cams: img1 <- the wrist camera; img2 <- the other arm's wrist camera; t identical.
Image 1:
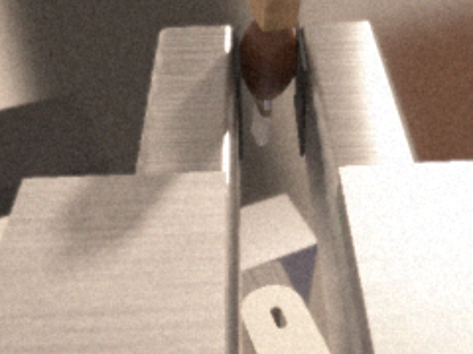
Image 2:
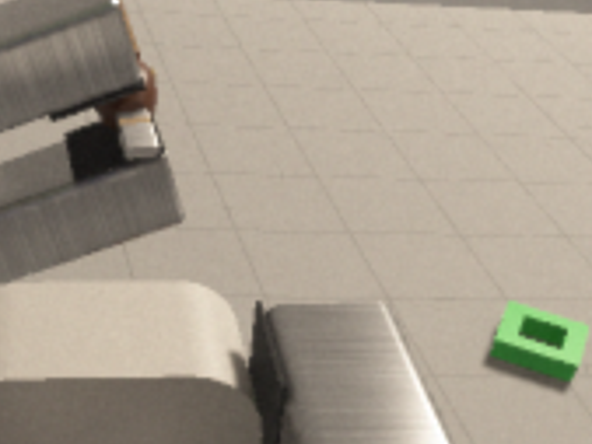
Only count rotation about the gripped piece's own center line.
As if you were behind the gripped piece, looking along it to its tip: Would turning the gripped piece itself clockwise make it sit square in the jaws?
yes

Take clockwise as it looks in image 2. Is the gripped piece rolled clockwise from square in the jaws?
yes
